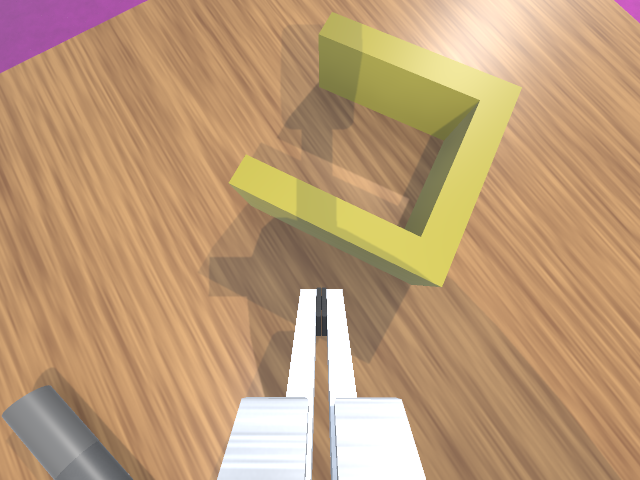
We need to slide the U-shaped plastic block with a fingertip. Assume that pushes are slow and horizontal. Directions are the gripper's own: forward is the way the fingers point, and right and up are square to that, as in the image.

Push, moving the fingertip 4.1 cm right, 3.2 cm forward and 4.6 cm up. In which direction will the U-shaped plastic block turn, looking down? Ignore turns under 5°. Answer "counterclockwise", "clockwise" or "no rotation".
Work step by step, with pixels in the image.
The push goes from (321, 297) to (396, 191).
In the image, it goes mostly up.
The center of mass is at (392, 161).
The push's line passes right of the center of mass.
Pushing up, right of the center of mass, turns it counterclockwise.
Answer: counterclockwise
